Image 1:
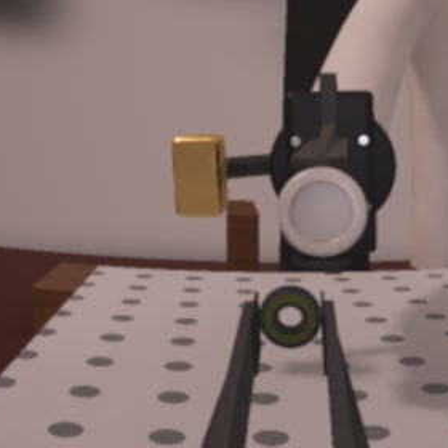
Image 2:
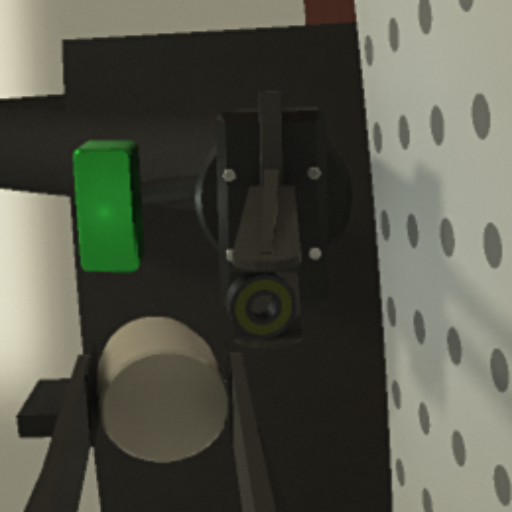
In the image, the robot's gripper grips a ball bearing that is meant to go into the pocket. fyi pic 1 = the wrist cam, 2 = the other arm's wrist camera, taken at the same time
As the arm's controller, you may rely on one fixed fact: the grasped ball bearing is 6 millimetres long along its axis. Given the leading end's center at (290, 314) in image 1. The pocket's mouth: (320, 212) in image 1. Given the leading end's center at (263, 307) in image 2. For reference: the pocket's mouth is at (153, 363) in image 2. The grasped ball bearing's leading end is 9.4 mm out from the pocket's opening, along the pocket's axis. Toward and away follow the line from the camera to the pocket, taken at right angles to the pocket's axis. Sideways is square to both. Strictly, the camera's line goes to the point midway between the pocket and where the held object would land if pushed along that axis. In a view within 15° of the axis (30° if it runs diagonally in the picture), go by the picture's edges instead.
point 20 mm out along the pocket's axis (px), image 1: (317, 214)
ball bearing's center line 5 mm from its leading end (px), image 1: (290, 318)
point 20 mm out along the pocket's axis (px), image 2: (145, 332)
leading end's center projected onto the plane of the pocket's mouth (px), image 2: (272, 320)
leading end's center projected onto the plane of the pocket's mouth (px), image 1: (293, 309)

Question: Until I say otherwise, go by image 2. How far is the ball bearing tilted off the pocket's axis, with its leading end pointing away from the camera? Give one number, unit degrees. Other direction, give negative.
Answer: -3
